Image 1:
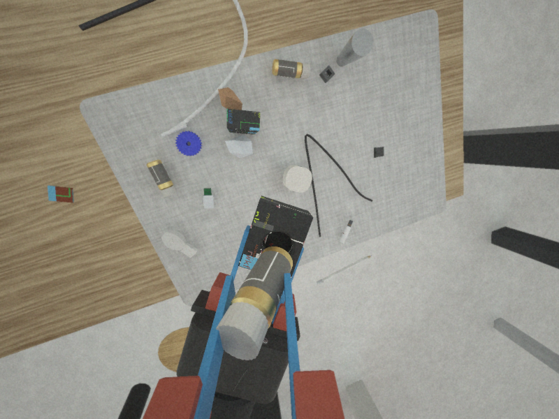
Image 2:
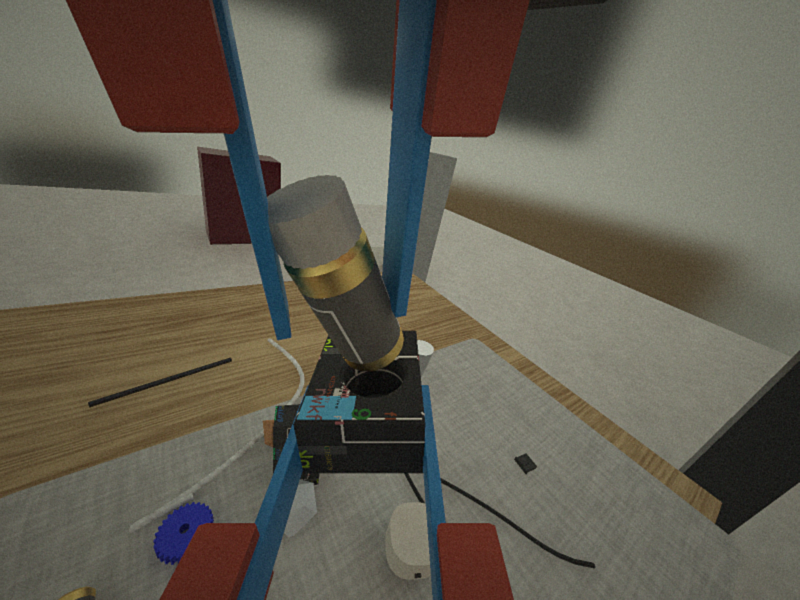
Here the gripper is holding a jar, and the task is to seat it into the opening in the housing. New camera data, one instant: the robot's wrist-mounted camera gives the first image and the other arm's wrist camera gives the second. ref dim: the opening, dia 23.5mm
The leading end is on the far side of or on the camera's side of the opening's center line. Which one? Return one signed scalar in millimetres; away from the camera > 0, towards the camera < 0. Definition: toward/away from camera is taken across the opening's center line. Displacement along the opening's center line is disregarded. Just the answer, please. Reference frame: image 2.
-2.4
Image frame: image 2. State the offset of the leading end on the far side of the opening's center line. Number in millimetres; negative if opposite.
-2.4
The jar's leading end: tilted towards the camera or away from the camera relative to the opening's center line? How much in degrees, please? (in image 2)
away, 17.7°
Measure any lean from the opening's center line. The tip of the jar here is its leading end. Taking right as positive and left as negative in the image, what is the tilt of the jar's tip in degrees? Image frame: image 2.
15.1°
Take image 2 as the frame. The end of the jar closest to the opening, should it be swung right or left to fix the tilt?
It should be swung left.
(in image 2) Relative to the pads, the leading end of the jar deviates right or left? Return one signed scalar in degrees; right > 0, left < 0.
18.8
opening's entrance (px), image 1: (277, 247)
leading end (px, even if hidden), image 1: (277, 258)
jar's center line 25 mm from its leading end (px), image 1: (264, 285)
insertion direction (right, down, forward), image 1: [-0.02, -0.16, 0.99]
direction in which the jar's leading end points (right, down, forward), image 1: [0.30, -0.38, 0.88]
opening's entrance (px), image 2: (374, 371)
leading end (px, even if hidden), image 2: (374, 346)
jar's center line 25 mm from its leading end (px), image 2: (350, 298)
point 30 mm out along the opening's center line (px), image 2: (370, 301)
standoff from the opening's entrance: 13.3 mm
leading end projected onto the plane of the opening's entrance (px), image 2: (375, 375)
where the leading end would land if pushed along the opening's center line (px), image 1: (277, 250)
